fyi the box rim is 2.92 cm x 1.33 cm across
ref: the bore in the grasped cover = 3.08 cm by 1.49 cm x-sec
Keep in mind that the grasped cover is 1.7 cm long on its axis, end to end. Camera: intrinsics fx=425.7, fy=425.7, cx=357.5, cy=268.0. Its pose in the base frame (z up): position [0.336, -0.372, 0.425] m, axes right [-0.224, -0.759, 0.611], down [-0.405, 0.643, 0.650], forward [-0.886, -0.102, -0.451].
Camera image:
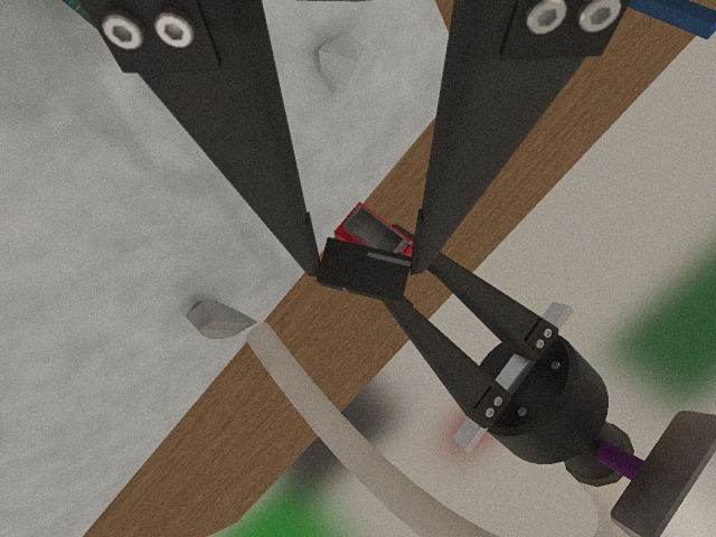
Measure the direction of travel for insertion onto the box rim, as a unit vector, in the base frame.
[-0.95, 0.00, -0.31]
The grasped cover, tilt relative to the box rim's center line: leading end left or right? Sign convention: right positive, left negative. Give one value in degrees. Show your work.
Leading end at (365, 274)
10 mm back along its center line: (364, 271)
If it were straight, that would be at (364, 270)
The difference has a component of 0.4 px left
At about 2.51 px/mm, that's 0.4 / 2.51 = 0.2 mm
Its back end leans asin(0.2 / 10) = 1° that way, so its leading end points right
Answer: 1
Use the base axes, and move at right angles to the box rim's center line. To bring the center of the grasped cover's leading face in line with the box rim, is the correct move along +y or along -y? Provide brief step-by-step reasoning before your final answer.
Move right ≈ 4.6 mm, along [-0.20, -0.76, 0.62]
Move down in the image ≈ -25.0 mm, along [-0.23, 0.65, 0.72]
y: 4.6 × -0.76 + -25.0 × 0.65 = -19.7 mm
Answer: -y
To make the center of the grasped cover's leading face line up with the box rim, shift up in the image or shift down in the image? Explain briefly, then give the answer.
Leading end at (365, 274), box rim at (374, 231)
Gap along the axis ≈ 22.4 mm
Pushed straight on, it lands at (365, 282)
Its miss has a component of 51.1 px down in the image
Scale that way ≈ 2.04 px/mm
Offset = 51.1 / 2.04 = 25.0 mm
Answer: Up
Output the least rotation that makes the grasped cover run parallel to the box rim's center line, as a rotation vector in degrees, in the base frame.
[1, 1, -2]
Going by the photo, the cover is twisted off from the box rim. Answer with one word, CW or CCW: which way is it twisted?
CCW
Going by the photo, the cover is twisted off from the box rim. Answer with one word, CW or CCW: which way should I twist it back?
CW
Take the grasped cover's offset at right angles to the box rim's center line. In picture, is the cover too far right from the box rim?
No
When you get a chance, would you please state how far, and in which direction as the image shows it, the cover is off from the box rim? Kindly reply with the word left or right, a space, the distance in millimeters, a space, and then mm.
left 4.6 mm
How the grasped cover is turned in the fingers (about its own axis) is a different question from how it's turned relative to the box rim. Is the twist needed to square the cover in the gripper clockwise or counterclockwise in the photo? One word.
counterclockwise
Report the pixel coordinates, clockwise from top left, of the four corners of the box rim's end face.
(360, 203), (407, 239), (390, 260), (342, 224)
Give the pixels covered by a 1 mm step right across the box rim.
2.1
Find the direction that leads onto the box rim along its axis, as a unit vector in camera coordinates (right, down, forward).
[0.03, 0.19, 0.98]
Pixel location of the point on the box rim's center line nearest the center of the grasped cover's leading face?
(375, 217)
